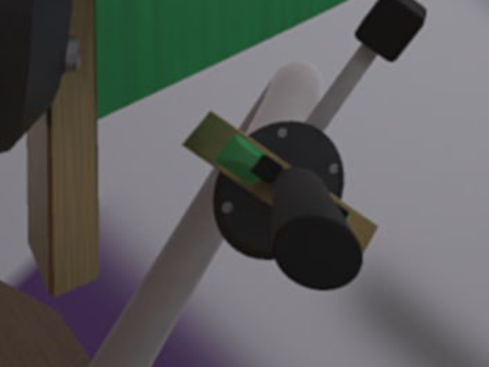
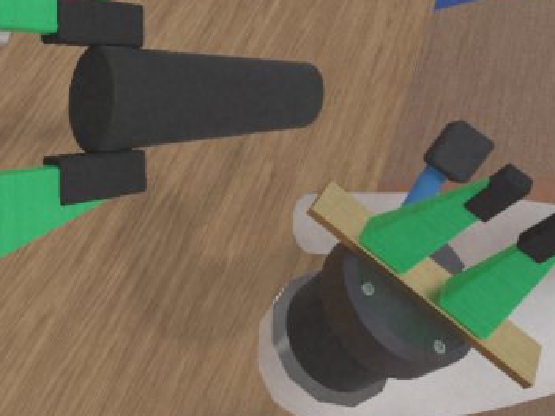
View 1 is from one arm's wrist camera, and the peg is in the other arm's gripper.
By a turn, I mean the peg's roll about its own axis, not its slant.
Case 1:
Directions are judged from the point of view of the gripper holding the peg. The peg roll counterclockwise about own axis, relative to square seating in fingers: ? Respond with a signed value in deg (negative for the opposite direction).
-9
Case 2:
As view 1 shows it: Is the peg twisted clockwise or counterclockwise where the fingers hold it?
counterclockwise
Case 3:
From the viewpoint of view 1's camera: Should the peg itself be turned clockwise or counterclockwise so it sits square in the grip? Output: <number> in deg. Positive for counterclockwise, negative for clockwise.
-9
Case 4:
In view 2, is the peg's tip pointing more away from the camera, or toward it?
away
